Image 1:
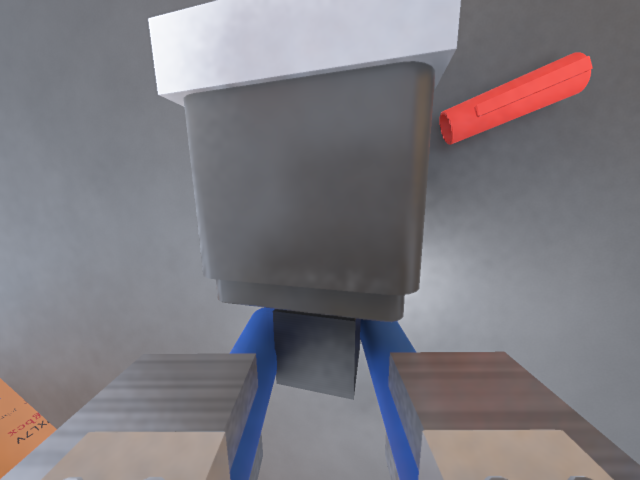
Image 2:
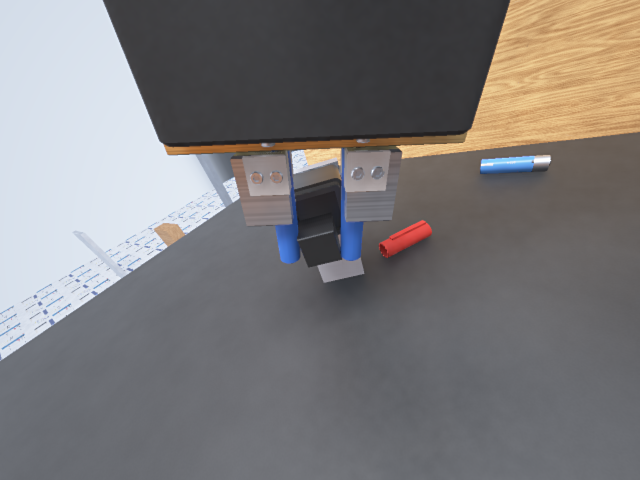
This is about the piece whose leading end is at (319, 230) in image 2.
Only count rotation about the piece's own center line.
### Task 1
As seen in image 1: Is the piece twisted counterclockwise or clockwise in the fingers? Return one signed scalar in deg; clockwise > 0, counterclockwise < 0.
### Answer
14

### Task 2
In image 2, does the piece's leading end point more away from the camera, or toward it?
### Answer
away

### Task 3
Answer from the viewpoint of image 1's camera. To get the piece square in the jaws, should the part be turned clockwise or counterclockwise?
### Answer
counterclockwise

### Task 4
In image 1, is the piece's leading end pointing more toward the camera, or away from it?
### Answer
toward
